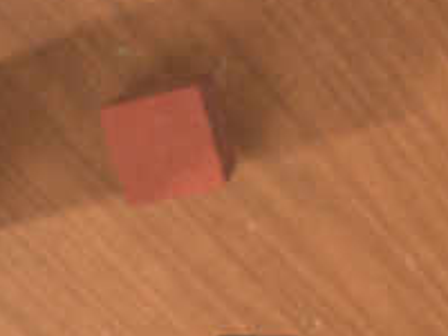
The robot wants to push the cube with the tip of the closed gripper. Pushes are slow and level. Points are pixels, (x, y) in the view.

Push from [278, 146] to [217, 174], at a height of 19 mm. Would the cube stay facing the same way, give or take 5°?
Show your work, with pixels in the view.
In the view, it goes mostly left.
The center of mass is at [171, 138].
The push's line passes below the center of mass.
Pushing left, below the center of mass, turns it clockwise.
Answer: No
